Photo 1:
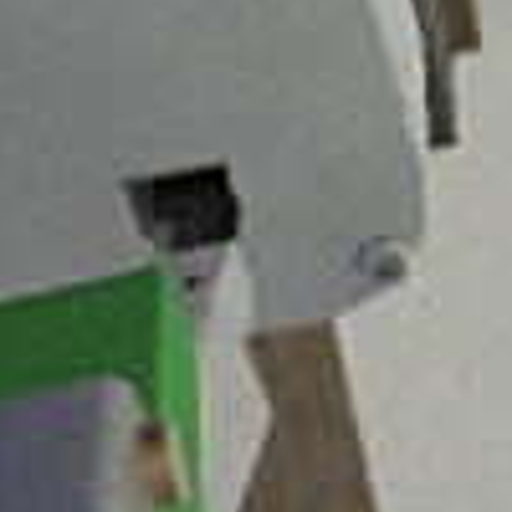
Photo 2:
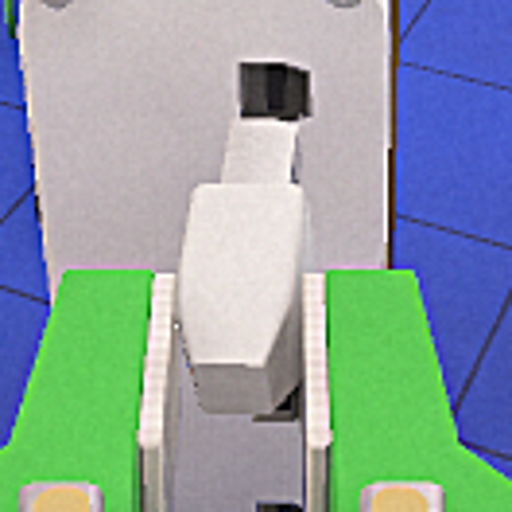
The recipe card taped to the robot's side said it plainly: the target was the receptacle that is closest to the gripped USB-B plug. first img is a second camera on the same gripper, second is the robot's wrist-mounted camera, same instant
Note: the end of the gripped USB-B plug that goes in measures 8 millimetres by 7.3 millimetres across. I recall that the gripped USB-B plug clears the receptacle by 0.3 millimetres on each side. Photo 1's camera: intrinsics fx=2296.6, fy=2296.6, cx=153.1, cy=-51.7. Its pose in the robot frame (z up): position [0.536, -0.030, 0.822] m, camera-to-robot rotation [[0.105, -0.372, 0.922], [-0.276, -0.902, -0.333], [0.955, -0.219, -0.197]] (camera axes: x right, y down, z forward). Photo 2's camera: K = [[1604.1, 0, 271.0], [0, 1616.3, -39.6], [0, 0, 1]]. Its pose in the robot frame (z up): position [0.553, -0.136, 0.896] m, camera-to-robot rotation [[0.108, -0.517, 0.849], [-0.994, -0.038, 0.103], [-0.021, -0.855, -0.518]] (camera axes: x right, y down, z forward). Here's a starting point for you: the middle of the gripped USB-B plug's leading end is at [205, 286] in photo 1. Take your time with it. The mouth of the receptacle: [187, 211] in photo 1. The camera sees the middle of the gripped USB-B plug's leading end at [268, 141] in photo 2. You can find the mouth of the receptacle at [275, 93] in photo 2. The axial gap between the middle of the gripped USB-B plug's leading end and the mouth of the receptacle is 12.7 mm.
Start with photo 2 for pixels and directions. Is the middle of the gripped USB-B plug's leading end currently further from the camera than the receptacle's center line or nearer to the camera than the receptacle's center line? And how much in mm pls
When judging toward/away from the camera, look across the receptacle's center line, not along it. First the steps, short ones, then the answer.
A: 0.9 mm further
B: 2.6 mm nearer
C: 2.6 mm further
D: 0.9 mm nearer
Photo 2: tip at [268, 141], receptacle at [275, 93]
Photo 1: tip at [205, 286], receptacle at [187, 211]
Let g be the gap along the axis, d the offset away from photo 2's camera, and s the offset to the right in photo 2
s ≈ -0.5 mm
In photo 2 it looks 5.4 mm out along the axis: 0.59 g + 0.81 d = 5.4
In photo 1 it looks 2.3 mm across the axis (right is positive): -0.95 d + 0.32 s = 2.3
Solving: g = 12.7 mm, d = -2.6 mm
Answer: B
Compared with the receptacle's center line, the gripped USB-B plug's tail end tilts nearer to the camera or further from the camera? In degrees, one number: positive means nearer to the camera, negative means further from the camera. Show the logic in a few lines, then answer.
If it were straight, the gripped USB-B plug would be seen about 38° from end-on
It's seen about 47° from end-on
Its tail end leans 47 - 38 = 9° further from the camera, so its tip points nearer to the camera
Answer: -9
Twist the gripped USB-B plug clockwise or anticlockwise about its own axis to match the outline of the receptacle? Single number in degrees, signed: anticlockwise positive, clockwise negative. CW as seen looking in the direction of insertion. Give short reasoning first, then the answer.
Across its tip, its midline runs from [236, 141] to [300, 141]
Matched to the receptacle, that would run from [236, 139] to [300, 143]
So it's rolled about 6° anticlockwise
Answer: -6
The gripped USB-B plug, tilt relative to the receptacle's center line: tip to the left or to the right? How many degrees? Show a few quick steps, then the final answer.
Tip at [268, 141]
30 mm back along its center line: [236, 363]
If it were straight, that would be at [257, 331]
The difference has a component of 19.1 px to the left
At about 10.13 px/mm, that's 19.1 / 10.13 = 1.9 mm
Its tail end leans asin(1.9 / 30) = 4° that way, so its tip points to the right
Answer: 4° right
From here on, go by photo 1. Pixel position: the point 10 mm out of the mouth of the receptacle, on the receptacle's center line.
[179, 277]
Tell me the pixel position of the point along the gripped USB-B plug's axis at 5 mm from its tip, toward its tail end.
[190, 320]
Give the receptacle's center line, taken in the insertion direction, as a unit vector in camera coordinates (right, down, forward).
[0.08, -0.44, 0.90]
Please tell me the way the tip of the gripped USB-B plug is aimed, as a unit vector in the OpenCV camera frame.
[0.26, -0.40, 0.88]
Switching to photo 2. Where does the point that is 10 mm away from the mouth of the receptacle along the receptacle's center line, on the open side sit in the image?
[272, 145]
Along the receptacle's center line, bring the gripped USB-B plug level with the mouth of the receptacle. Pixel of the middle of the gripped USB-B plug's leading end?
[272, 76]
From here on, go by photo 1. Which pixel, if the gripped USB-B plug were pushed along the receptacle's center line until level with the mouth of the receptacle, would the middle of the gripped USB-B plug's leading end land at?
[215, 202]
